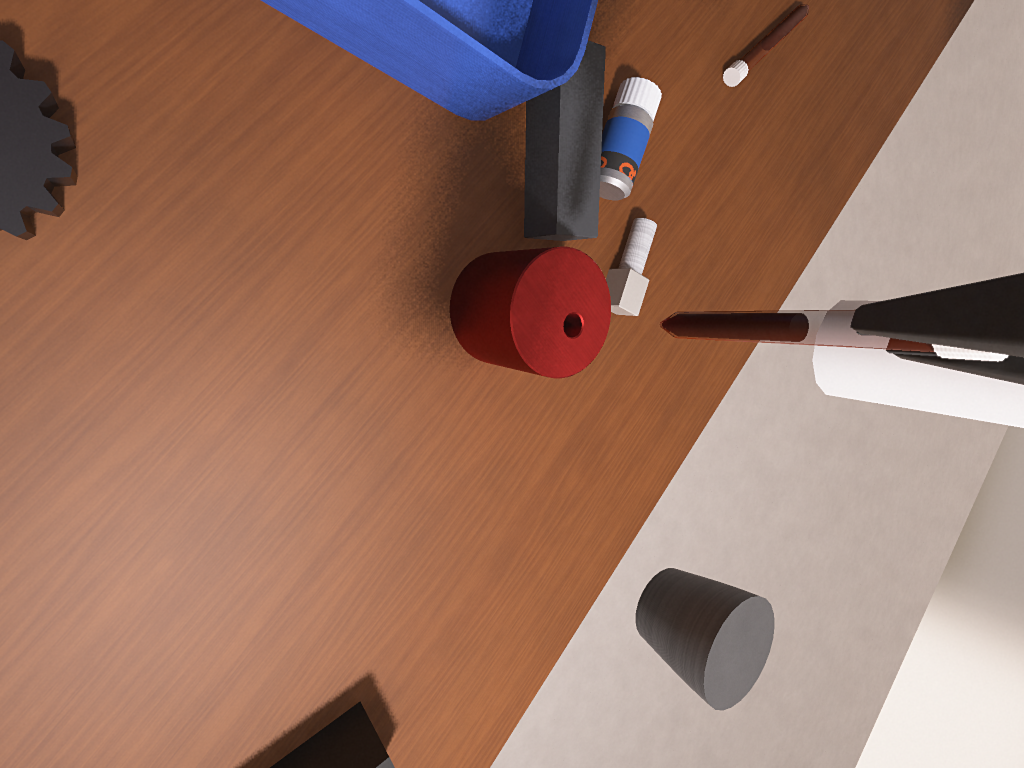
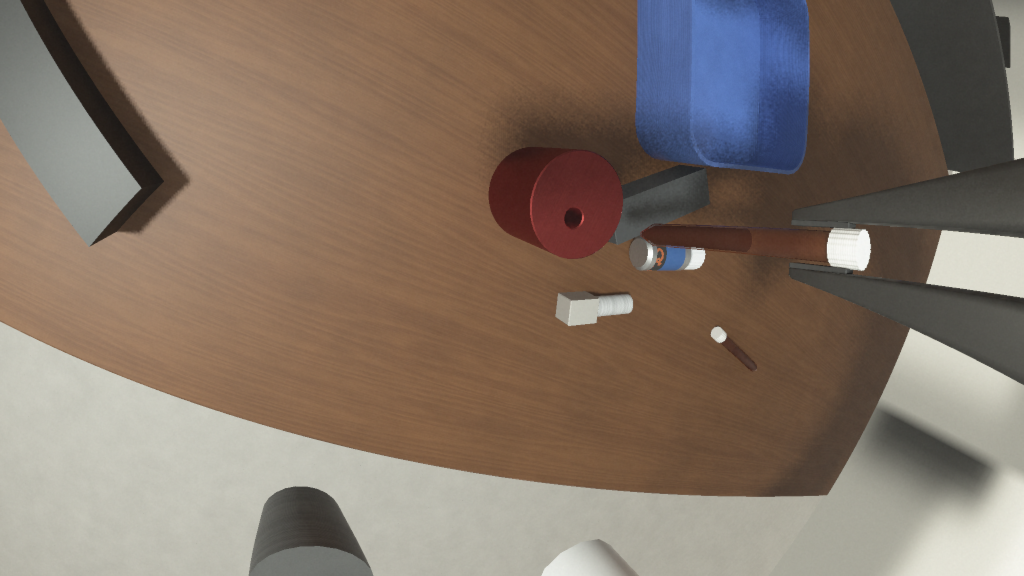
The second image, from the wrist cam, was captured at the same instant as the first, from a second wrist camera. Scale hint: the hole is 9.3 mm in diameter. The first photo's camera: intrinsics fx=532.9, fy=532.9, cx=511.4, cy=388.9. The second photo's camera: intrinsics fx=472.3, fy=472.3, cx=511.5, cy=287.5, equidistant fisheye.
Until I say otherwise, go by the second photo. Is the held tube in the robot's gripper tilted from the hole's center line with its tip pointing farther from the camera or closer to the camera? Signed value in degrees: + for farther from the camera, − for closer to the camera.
2

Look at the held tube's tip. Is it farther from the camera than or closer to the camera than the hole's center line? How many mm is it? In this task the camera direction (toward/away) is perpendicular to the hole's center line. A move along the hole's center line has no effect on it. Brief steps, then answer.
The second photo: tip at [642, 234], hole at [574, 217]
The first photo: tip at [662, 324], hole at [573, 325]
Let g be the gap along the axis, d the offset away from the second photo's camera, and s the offset downward in the second photo
s ≈ -1.6 mm
In the second photo it looks 25.9 mm out along the axis: 0.56 g + 0.83 d + 0.01 s = 25.9
In the first photo it looks -3.1 mm across the axis (down is positive): -0.89 d + 0.45 s = -3.1
Solving: g = 42.3 mm, d = 2.7 mm
Final answer: Farther, 2.7 mm

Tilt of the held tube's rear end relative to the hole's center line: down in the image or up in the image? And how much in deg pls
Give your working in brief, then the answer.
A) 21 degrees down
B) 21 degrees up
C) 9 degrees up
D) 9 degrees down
Tip at [642, 234]
50 mm back along its center line: [751, 240]
If it were straight, that would be at [749, 268]
The difference has a component of 27.1 px up in the image
At about 3.41 px/mm, that's 27.1 / 3.41 = 7.9 mm
Its rear end leans asin(7.9 / 50) = 9° that way, so its tip points down in the image
Final answer: C
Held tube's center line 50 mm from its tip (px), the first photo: [808, 327]
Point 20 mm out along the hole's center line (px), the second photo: [600, 225]
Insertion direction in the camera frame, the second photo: [-0.43, -0.28, 0.86]
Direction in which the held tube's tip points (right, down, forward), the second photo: [-0.43, -0.12, 0.89]
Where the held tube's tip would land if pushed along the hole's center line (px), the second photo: [579, 215]
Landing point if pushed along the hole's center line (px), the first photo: [574, 317]

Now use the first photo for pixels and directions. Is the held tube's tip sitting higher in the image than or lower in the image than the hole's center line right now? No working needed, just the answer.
Higher

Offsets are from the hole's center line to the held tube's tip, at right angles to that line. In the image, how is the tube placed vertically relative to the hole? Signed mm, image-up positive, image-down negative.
+3.1 mm

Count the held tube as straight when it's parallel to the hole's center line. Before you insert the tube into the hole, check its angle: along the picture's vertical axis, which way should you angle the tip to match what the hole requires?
Up
